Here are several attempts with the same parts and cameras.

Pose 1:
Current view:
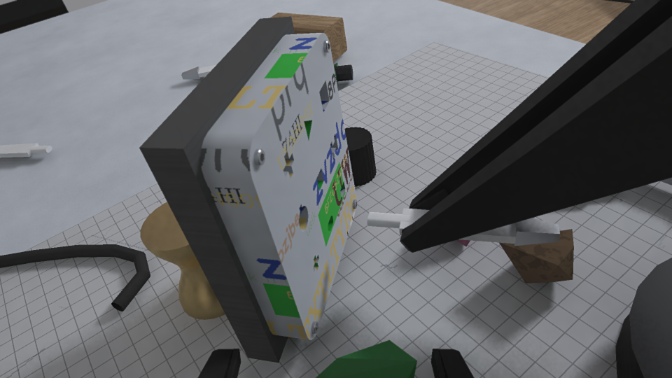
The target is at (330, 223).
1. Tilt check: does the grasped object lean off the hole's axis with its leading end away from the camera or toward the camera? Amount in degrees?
1° toward
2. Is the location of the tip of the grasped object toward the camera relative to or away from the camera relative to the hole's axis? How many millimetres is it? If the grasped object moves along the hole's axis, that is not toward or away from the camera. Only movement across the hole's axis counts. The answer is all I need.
2.3 mm away
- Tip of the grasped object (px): (368, 218)
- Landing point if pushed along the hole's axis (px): (332, 216)

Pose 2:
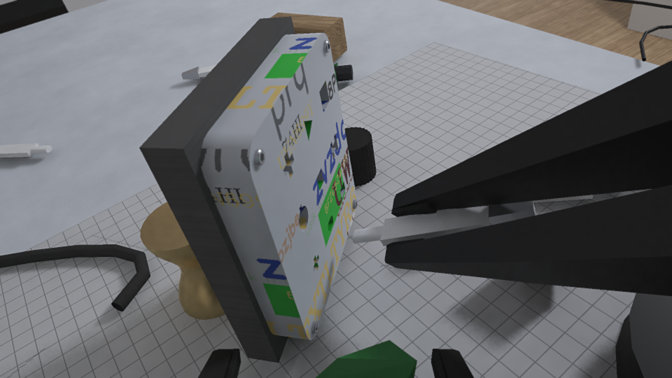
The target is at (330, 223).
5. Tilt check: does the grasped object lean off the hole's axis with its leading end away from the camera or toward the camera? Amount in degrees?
12° away
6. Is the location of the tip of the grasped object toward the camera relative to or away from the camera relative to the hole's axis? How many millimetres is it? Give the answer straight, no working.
6.8 mm away
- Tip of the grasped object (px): (354, 237)
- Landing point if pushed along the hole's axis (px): (334, 235)

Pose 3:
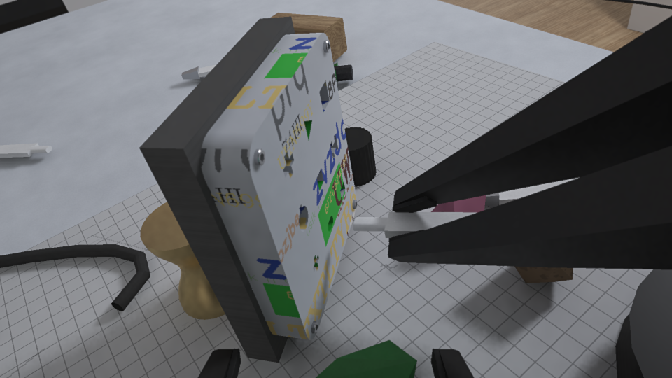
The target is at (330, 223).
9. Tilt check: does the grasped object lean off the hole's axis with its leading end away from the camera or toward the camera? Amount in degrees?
1° away
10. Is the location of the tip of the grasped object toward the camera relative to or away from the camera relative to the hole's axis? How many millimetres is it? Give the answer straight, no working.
1.9 mm away
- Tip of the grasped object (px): (355, 224)
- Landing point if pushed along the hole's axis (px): (332, 222)

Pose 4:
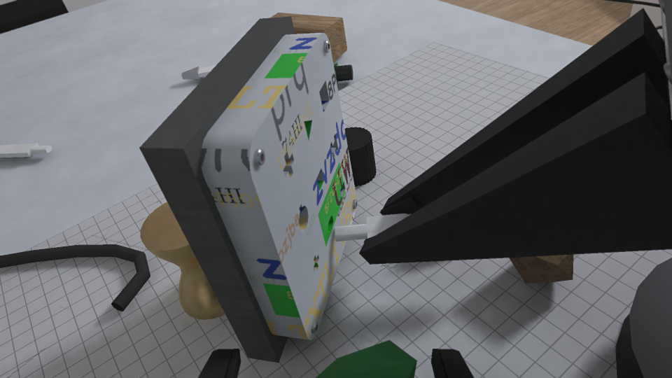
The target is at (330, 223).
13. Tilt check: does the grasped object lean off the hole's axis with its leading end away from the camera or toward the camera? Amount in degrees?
10° toward
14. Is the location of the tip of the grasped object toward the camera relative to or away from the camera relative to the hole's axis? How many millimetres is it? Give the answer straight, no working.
4.0 mm away
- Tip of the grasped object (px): (335, 234)
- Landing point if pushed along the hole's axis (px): (332, 234)

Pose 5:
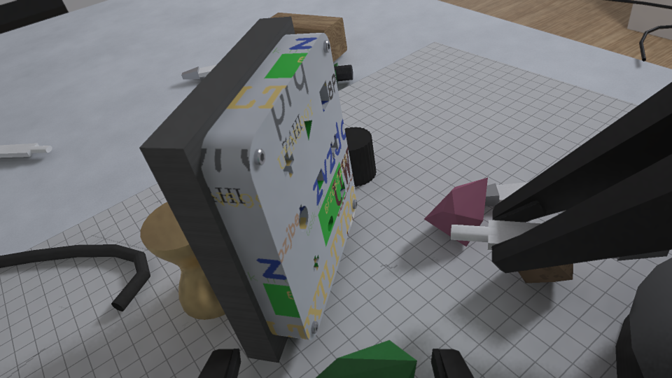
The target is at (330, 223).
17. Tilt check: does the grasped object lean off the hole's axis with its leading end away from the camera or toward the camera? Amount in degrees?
0°
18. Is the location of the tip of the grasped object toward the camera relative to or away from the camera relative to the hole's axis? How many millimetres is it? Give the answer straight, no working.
0.0 mm
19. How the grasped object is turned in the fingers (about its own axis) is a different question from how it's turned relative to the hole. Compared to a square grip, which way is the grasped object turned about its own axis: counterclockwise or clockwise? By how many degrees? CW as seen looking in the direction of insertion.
0°
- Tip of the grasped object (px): (451, 232)
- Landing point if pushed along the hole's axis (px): (330, 223)

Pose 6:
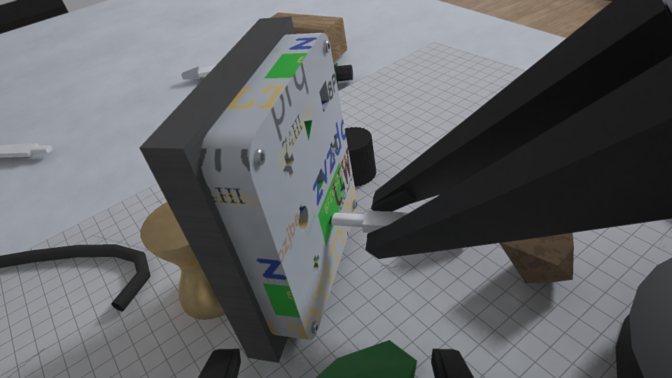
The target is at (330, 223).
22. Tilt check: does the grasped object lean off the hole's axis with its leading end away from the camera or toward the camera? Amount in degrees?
0°
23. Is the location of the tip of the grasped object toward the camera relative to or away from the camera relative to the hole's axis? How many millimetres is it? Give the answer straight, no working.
1.8 mm toward
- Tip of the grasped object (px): (333, 218)
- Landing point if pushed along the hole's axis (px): (329, 218)
